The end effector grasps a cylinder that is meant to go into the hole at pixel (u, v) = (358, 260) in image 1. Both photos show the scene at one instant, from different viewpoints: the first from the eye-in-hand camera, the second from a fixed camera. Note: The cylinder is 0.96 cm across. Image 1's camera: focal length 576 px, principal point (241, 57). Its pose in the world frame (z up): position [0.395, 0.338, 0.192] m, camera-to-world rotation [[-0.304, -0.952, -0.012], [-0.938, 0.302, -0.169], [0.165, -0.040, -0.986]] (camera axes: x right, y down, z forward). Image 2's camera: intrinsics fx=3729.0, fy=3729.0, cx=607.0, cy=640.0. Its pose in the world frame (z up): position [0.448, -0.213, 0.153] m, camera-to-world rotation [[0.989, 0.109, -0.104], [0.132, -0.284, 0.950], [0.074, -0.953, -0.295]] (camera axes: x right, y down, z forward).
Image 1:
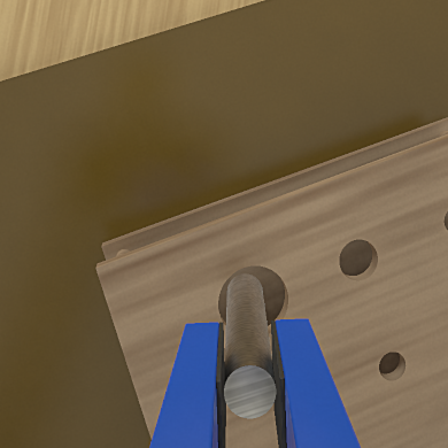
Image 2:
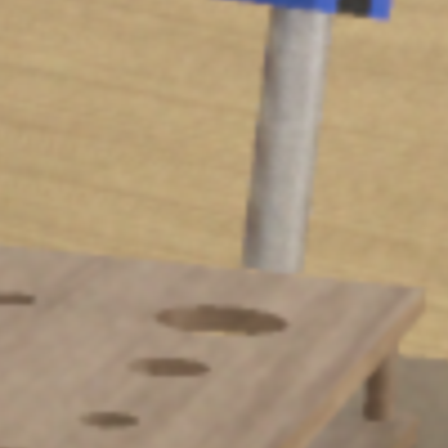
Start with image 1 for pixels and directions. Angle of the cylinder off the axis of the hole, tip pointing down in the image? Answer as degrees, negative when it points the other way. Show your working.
Tip at (244, 291)
30 mm back along its center line: (247, 343)
If it were straight, that would be at (268, 341)
The difference has a component of 1.1 px down in the image
At about 4.69 px/mm, that's 1.1 / 4.69 = 0.2 mm
Its rear end leans asin(0.2 / 30) = 0° that way
Final answer: 0

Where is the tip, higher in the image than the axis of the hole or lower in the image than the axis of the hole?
Lower

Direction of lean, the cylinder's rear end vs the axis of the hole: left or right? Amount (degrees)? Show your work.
Tip at (244, 291)
30 mm back along its center line: (247, 343)
If it were straight, that would be at (268, 341)
The difference has a component of 20.7 px left
At about 4.53 px/mm, that's 20.7 / 4.53 = 4.6 mm
Its rear end leans asin(4.6 / 30) = 9° that way, so its tip points right
Final answer: Left, 9 deg
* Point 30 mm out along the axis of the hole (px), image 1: (403, 298)
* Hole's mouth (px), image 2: (168, 367)
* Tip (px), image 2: (271, 269)
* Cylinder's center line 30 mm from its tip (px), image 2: (295, 69)
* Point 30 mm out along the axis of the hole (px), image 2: (176, 159)
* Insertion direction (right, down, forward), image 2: [-0.07, 0.95, 0.30]
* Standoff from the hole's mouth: 8.2 mm
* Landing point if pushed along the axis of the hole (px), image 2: (268, 322)
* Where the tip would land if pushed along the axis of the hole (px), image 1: (239, 281)

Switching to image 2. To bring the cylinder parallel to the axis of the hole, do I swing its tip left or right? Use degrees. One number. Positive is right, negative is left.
+4

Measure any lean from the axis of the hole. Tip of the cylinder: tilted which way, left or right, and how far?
4° to the left

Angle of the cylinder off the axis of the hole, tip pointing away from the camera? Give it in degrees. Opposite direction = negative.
-8

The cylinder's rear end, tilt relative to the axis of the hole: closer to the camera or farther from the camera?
Farther
